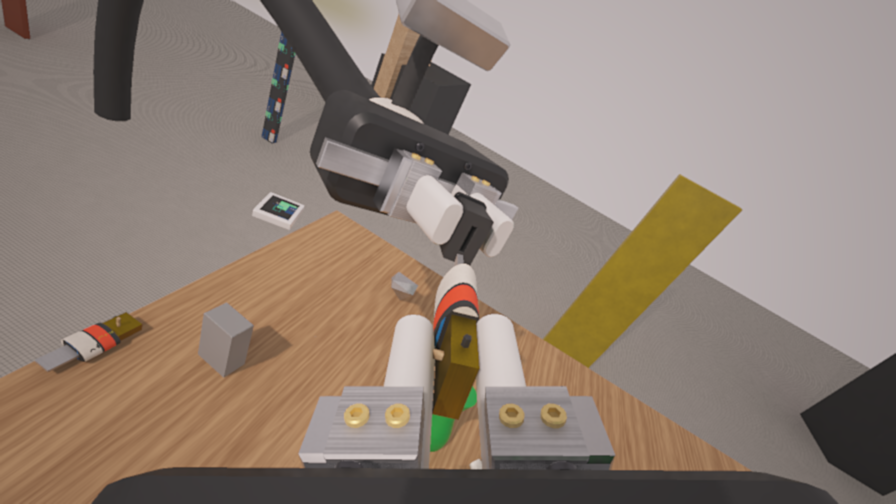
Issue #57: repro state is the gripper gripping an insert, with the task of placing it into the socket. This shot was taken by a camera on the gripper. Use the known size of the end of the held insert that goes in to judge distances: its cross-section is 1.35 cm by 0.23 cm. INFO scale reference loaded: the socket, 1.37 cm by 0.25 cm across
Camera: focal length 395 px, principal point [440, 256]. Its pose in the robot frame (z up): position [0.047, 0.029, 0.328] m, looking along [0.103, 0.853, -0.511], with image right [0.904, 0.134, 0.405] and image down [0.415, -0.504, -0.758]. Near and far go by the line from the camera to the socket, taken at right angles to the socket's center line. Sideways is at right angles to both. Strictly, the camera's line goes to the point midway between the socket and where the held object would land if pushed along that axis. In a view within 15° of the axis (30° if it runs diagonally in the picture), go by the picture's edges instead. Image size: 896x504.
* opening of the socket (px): [468, 239]
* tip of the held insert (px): [455, 268]
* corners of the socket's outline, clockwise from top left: [472, 226], [477, 228], [463, 252], [459, 251]
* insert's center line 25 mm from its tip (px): [455, 304]
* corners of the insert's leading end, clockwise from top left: [457, 254], [462, 255], [453, 282], [448, 280]
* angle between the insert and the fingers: 1°
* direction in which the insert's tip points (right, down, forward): [0.04, -0.47, 0.88]
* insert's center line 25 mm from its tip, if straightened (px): [467, 302]
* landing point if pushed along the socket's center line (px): [445, 238]

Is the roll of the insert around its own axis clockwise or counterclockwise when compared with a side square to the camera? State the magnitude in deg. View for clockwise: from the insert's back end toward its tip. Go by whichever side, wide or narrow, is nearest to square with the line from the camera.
clockwise, 15°

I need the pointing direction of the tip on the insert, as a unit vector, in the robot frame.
[-0.07, 0.99, -0.08]

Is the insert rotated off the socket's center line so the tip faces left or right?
right

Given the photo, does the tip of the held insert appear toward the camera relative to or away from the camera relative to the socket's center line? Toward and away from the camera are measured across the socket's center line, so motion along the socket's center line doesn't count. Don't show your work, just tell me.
toward

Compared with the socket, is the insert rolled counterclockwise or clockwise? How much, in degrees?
counterclockwise, 11°

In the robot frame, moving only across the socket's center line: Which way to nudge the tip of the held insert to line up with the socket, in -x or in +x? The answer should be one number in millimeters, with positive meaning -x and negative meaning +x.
-10.0

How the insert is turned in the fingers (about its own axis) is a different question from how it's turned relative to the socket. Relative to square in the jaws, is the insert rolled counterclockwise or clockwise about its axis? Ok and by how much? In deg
clockwise, 16°

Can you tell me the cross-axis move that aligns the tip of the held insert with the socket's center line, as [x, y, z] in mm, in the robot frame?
[10.0, 2.7, 3.2]

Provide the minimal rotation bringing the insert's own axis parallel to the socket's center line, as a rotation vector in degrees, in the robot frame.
[-5, 0, 8]
